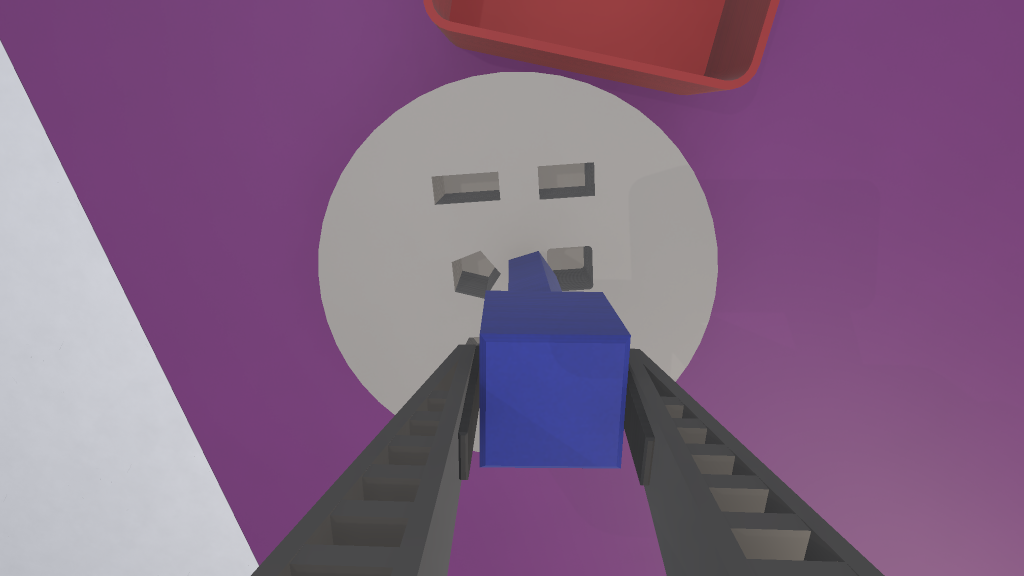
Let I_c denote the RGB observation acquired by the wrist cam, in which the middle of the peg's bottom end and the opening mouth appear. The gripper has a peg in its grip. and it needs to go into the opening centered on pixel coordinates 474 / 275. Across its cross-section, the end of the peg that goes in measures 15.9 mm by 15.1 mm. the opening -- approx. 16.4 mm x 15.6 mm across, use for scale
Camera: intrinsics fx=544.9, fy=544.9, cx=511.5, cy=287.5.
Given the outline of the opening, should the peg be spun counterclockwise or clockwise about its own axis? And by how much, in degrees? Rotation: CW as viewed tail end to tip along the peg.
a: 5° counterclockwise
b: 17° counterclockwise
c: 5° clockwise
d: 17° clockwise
a
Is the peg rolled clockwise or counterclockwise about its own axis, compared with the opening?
Clockwise
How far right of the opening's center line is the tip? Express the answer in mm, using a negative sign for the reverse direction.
17.6
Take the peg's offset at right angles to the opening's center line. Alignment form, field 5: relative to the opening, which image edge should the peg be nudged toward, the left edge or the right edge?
Left edge
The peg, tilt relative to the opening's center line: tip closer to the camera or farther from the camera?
Farther
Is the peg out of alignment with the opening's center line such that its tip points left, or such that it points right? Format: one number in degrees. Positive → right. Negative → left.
-1
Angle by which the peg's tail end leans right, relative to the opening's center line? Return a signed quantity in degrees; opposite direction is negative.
1
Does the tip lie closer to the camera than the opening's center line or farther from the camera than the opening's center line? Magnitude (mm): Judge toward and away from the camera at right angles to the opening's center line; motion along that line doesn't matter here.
3.3 mm closer
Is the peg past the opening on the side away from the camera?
No
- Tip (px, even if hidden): x=529, y=275
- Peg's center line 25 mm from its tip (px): x=533, y=296
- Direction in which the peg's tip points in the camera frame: [-0.01, -0.25, 0.97]
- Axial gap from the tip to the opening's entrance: 4.6 mm
